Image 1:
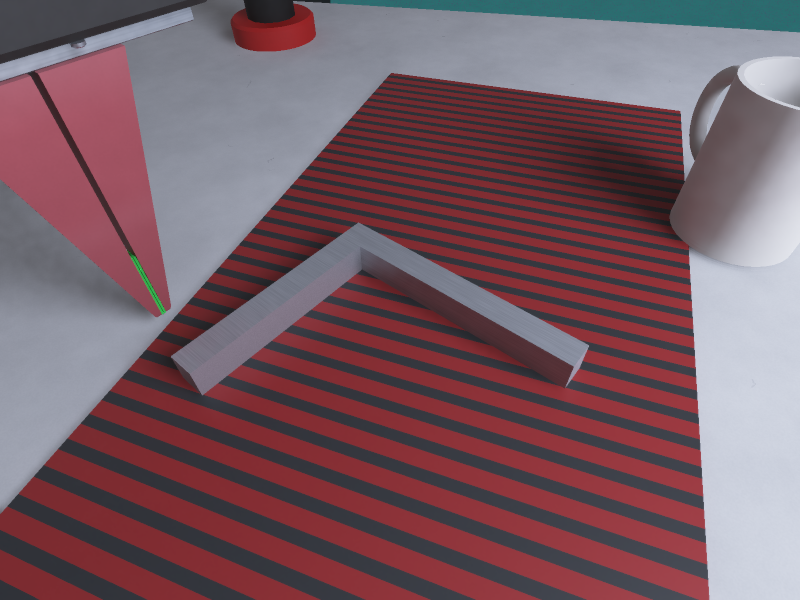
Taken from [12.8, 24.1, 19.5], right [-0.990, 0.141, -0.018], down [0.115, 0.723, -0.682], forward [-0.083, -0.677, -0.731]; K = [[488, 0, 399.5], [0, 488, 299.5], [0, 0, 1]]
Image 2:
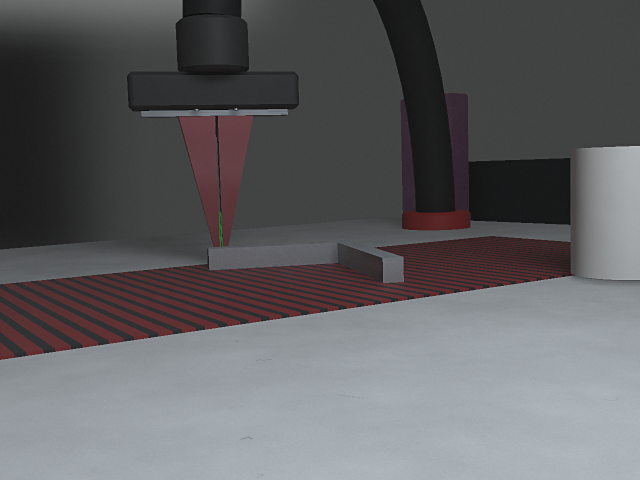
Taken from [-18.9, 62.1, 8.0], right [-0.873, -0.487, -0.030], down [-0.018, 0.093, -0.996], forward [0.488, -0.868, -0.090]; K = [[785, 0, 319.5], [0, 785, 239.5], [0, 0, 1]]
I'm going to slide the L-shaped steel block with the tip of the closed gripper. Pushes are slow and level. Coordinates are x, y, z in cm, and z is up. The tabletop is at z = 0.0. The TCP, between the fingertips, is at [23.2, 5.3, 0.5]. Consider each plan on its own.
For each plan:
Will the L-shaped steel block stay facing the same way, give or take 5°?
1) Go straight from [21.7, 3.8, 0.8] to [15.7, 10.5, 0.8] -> No.
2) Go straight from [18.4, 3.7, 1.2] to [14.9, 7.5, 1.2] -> No.
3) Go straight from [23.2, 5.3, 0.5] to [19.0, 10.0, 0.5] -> No.
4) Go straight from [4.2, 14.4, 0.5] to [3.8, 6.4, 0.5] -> No.
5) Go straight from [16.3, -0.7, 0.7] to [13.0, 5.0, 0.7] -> Yes.
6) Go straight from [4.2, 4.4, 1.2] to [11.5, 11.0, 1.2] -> No.
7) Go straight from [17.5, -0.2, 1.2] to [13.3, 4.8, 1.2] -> Yes.
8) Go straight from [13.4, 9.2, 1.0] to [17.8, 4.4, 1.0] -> No.
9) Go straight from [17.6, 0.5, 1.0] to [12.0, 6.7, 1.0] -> Yes.
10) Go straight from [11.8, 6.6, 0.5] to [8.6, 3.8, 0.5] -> Yes.
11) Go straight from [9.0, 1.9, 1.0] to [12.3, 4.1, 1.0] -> No.
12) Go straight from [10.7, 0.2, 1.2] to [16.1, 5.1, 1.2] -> No.
